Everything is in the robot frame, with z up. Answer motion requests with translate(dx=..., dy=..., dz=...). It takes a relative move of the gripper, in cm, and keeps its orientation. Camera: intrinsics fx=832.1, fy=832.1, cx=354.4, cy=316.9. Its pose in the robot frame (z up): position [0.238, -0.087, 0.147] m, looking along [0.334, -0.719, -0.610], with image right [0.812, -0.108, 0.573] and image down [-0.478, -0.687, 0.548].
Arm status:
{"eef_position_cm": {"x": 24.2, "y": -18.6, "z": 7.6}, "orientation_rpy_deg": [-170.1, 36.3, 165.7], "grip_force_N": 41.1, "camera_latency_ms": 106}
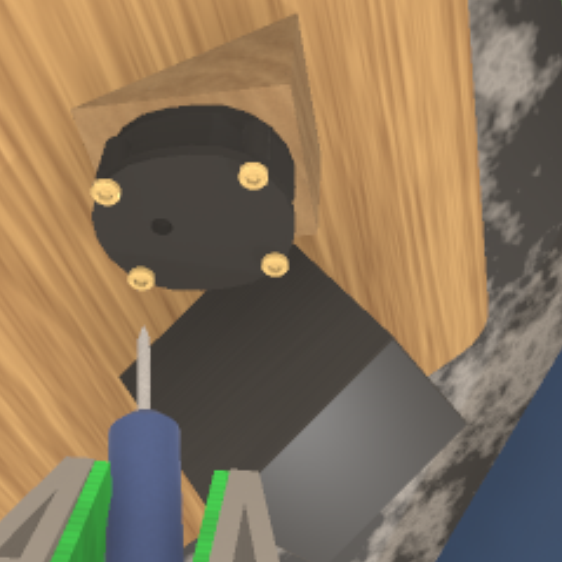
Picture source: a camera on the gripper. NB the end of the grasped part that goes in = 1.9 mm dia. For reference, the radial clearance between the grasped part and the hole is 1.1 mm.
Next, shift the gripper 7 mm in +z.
translate(dx=0.0, dy=0.0, dz=0.7)
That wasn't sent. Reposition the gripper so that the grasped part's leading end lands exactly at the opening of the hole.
translate(dx=1.4, dy=0.0, dz=-2.2)
